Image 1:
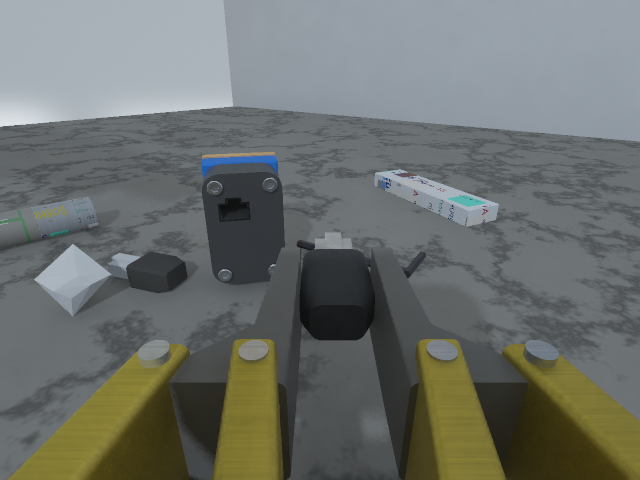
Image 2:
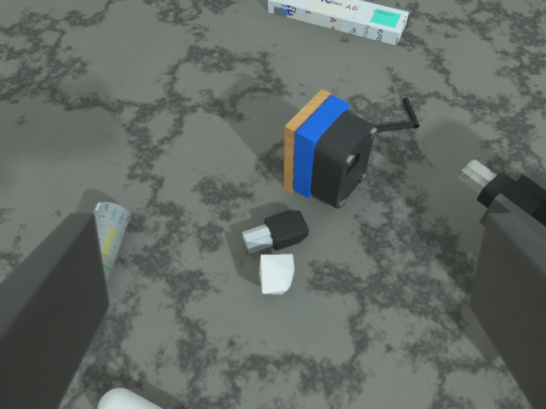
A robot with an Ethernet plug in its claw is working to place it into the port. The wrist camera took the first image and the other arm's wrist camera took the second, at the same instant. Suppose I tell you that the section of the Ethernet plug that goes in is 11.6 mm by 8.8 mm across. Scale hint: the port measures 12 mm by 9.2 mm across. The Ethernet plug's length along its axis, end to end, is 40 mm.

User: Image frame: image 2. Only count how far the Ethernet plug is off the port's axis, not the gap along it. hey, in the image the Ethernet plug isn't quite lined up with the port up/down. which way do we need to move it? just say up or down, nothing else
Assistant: down

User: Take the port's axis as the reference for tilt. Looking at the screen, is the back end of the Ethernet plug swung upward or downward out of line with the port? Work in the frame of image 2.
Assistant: downward

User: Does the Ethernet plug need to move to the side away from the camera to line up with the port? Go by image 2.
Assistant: No

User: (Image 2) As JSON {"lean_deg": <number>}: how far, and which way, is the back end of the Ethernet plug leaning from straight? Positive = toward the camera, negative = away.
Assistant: {"lean_deg": 8.0}

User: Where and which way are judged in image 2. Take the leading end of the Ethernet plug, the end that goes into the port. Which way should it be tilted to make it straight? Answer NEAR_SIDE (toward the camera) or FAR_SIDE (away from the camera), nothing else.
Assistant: NEAR_SIDE
